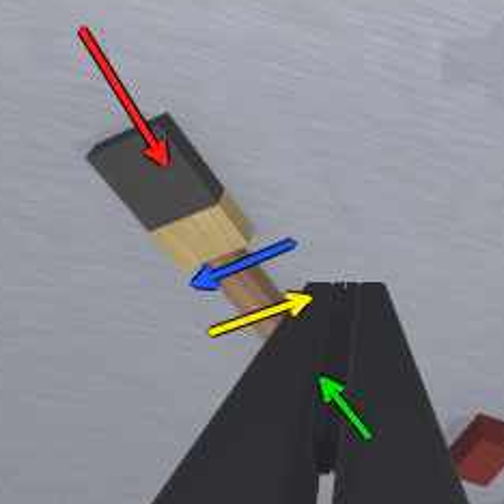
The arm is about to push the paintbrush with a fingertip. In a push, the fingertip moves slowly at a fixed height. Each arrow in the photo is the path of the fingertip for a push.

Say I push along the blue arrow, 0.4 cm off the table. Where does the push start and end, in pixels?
From (291, 243) to (196, 283)

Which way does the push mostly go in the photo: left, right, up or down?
left

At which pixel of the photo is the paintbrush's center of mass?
(224, 257)

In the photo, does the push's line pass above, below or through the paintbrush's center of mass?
Below it

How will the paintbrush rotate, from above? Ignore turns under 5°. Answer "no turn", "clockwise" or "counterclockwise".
clockwise
